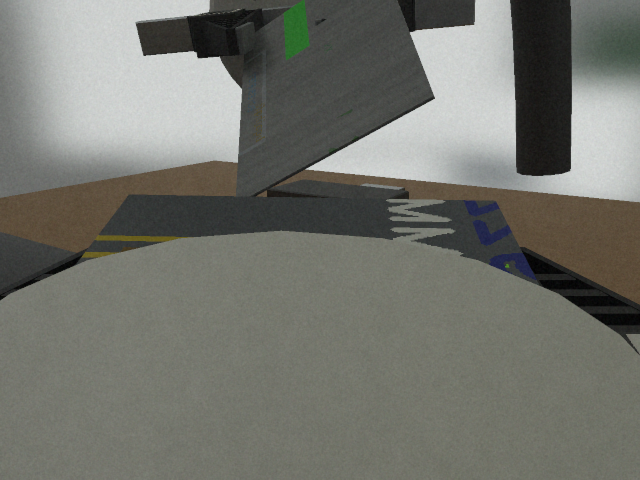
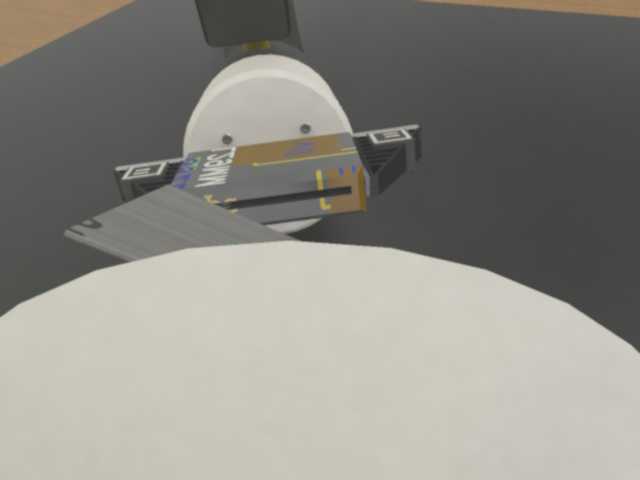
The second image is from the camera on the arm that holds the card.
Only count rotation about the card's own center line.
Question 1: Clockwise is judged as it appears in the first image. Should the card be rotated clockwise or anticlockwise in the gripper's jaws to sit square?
clockwise
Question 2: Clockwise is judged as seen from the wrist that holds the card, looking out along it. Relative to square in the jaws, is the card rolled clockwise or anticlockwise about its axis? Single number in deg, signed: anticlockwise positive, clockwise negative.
-25
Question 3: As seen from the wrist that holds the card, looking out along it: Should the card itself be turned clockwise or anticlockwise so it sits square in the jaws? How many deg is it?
anticlockwise, 25 degrees
